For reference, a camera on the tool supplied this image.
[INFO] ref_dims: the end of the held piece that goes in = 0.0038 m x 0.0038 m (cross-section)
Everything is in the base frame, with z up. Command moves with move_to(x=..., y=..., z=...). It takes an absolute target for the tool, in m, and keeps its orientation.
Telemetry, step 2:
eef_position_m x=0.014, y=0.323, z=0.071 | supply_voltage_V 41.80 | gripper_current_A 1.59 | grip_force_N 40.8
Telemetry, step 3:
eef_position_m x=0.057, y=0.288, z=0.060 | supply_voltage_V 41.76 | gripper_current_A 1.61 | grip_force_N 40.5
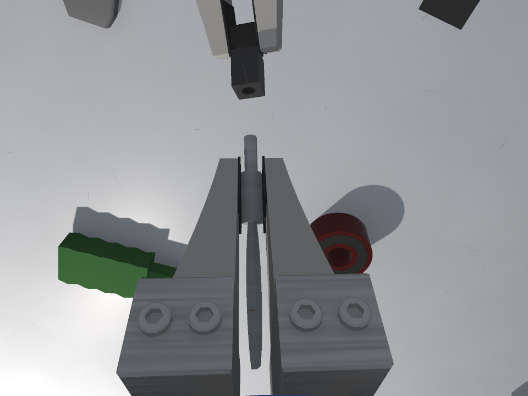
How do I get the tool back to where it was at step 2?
move_to(x=0.014, y=0.323, z=0.071)
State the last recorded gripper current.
1.61 A
